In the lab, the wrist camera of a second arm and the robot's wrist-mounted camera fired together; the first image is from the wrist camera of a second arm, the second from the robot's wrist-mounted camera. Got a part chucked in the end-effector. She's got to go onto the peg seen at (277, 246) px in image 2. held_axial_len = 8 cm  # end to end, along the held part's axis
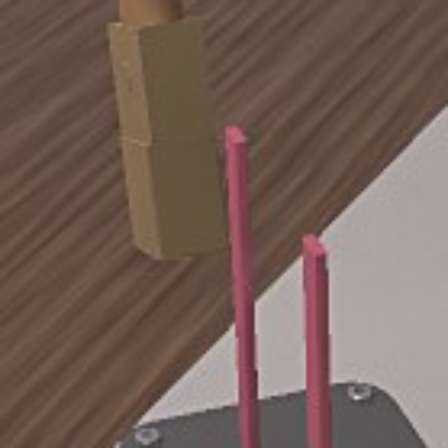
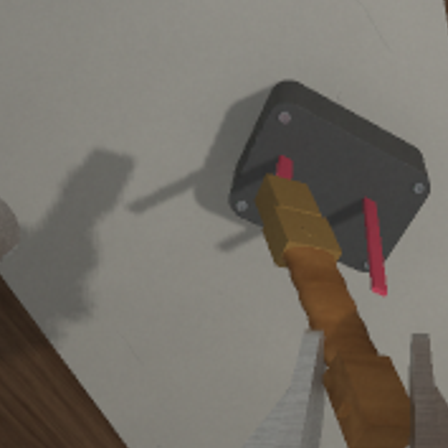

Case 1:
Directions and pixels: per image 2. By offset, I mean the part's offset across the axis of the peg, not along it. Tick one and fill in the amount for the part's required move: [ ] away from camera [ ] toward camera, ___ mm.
Away from camera, 20.5 mm
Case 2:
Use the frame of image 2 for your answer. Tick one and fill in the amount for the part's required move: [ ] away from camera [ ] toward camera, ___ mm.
Away from camera, 20.5 mm
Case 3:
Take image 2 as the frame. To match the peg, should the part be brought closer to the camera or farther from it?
Farther
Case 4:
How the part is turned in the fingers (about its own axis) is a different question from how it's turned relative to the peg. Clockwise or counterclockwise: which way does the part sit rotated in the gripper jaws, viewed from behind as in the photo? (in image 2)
Clockwise
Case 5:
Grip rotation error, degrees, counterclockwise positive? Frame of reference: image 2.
-29°
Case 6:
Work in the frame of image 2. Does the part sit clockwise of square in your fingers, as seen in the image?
Yes
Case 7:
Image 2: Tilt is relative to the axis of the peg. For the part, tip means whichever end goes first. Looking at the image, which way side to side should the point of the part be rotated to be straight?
Right
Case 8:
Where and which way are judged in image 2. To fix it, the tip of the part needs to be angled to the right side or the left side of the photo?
It needs to be angled to the right side.
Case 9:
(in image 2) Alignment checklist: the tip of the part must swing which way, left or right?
right
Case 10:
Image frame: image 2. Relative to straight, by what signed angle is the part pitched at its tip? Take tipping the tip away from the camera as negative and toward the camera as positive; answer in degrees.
+7°
